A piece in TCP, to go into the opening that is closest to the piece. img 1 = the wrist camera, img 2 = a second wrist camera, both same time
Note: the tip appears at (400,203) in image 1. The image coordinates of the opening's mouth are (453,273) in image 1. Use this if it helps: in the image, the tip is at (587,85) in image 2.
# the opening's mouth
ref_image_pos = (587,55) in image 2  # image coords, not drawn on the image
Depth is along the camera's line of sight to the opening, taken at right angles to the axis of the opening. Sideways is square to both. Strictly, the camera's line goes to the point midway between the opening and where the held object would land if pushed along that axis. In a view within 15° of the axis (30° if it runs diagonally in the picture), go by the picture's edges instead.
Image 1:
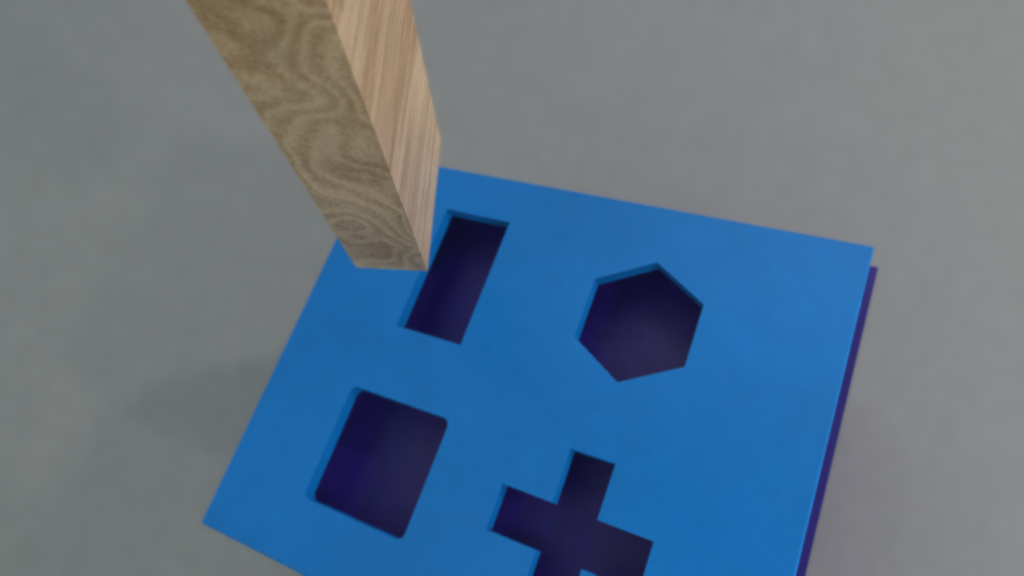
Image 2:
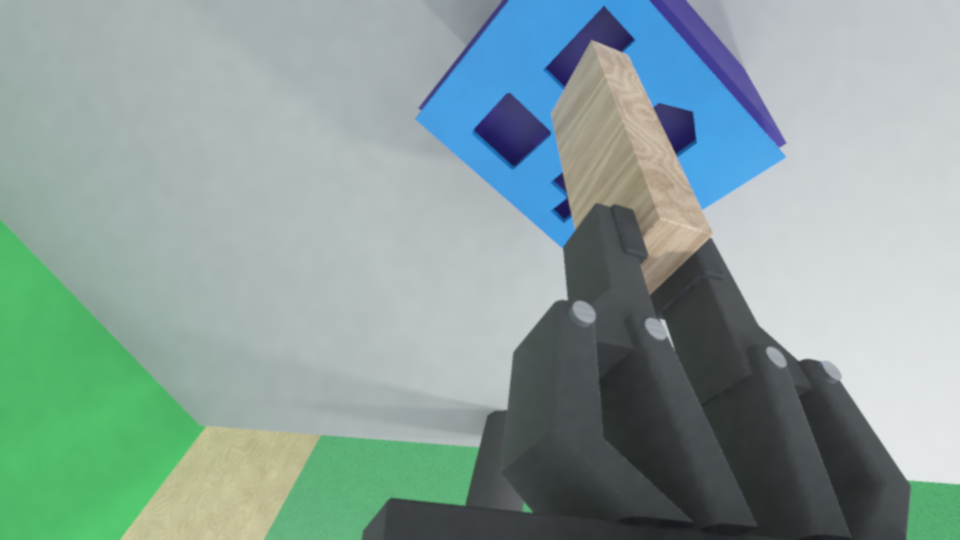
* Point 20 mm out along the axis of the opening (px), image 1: (421,239)

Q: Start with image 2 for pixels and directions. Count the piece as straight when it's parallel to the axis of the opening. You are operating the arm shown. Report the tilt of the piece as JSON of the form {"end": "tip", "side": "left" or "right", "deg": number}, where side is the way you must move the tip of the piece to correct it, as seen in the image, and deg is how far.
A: {"end": "tip", "side": "right", "deg": 15}

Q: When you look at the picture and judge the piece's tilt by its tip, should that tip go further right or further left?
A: The tip should go further right.

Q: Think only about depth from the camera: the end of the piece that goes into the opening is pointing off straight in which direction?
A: Toward the camera
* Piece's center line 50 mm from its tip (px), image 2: (614,168)

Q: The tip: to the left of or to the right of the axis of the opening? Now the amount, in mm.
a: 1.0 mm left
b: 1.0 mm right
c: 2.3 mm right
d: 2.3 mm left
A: c

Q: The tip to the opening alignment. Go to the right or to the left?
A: Left
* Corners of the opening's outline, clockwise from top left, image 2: (604,5), (636,40), (573,99), (543,69)
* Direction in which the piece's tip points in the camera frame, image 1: [0.02, 0.33, 0.94]
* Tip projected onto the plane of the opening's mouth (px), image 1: (461,271)

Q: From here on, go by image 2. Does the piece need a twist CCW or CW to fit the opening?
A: It needs a 17° twist CW.

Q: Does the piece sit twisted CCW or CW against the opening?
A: It sits twisted 17° CCW.
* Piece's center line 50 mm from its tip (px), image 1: (341,50)
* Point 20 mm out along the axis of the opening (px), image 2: (584,70)
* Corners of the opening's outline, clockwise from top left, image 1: (446,208), (509,222), (460,344), (396,325)
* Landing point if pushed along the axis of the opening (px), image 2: (593,56)
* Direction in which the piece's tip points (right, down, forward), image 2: [0.00, -0.74, 0.67]

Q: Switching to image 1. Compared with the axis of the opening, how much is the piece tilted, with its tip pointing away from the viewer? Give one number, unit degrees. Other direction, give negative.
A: 14

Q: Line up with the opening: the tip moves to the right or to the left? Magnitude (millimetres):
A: Left, 2.0 mm
